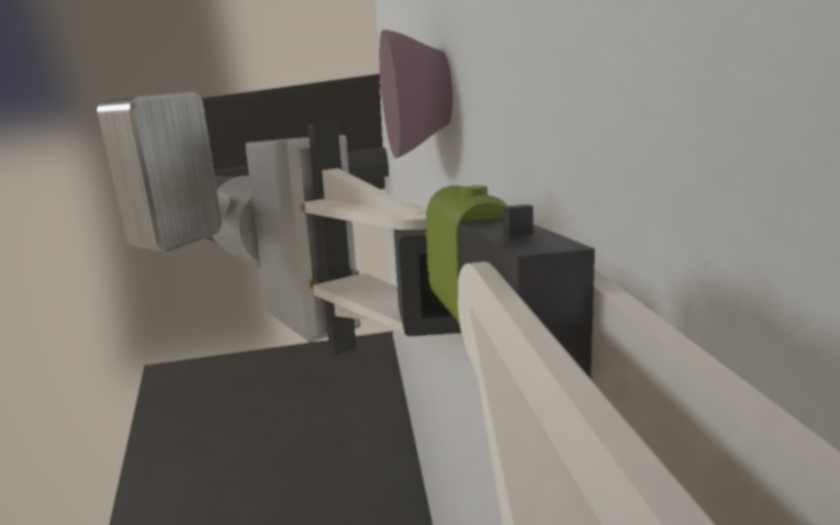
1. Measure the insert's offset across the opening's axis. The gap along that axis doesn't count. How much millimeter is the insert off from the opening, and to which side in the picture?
0.9 mm to the left
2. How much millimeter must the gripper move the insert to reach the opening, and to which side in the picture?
0.9 mm to the right
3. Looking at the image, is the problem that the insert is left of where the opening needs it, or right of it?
It's left of it.
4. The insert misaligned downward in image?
No
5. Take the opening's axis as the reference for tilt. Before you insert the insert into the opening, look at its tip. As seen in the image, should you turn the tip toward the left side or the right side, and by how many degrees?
The right side, 6 degrees
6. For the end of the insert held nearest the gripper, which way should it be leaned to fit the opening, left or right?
left
